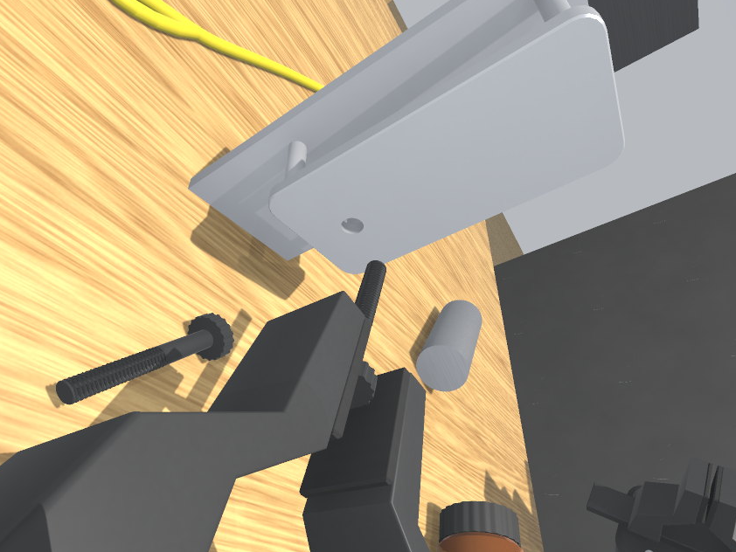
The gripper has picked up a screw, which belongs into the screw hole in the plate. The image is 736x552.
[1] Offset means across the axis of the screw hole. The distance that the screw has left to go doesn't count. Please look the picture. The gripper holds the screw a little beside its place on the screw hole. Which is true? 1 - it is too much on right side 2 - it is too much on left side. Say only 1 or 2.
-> 1
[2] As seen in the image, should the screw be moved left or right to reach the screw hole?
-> Left
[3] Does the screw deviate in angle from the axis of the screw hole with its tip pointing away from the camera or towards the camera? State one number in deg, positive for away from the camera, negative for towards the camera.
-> 15
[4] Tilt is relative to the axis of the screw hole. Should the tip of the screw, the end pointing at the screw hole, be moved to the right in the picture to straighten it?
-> No
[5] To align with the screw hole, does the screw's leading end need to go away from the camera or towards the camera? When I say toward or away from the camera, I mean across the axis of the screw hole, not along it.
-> away
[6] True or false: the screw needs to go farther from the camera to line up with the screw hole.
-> True
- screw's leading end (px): (376, 268)
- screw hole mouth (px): (352, 226)
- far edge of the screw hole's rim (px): (352, 233)
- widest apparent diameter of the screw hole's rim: 23 px
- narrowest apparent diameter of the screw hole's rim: 16 px
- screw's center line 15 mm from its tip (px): (364, 308)
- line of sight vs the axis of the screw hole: 46°
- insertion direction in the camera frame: [-0.07, -0.85, 0.53]
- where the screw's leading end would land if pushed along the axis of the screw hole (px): (375, 221)
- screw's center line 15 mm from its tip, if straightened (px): (378, 320)
